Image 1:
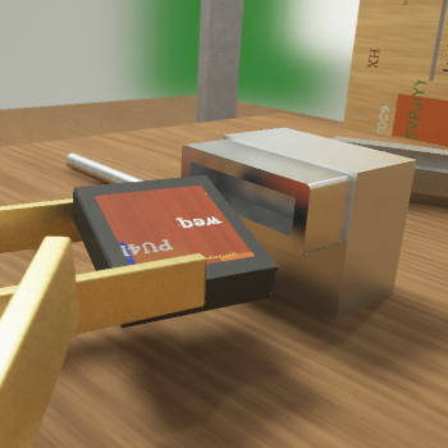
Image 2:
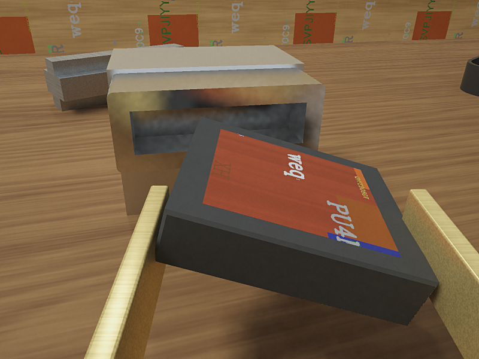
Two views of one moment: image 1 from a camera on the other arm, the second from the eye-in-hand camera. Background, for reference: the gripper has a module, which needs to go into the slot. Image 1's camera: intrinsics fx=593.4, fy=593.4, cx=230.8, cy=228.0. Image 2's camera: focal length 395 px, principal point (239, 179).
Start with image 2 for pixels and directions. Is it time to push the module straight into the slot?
Not yet. Tilt the module's back end 15° to the right, pivoting on its leading end. Turn it 15° anticlockwise, as seen from its back end. Move the module 15 mm to the left and 6 mm toward the top of the picture. Then guide it straight in.
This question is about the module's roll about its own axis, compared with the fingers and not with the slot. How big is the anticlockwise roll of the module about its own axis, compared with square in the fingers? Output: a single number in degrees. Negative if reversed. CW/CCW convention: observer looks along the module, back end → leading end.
-15
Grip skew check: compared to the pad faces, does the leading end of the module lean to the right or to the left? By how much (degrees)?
Right, 3°
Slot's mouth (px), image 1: (237, 196)
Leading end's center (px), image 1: (236, 231)
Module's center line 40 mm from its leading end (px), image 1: (112, 249)
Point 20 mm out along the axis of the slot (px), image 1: (191, 206)
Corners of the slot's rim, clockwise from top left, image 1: (190, 161), (295, 197), (291, 236), (189, 195)
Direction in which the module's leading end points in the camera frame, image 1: [0.88, -0.12, 0.45]
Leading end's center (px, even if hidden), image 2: (283, 160)
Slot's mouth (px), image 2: (222, 128)
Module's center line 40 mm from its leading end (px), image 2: (293, 255)
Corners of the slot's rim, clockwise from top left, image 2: (129, 111), (306, 102), (302, 142), (134, 155)
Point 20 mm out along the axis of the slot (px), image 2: (236, 156)
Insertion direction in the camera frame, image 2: [-0.21, -0.46, 0.86]
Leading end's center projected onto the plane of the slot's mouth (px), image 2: (269, 141)
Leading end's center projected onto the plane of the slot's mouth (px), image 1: (266, 223)
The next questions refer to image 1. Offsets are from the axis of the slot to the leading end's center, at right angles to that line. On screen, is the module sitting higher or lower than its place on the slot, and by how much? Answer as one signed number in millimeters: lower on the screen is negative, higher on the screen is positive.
-11 mm
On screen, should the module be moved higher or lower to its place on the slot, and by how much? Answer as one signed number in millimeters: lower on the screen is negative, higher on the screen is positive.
+11 mm
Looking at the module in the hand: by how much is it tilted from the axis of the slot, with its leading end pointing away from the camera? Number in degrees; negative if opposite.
-14
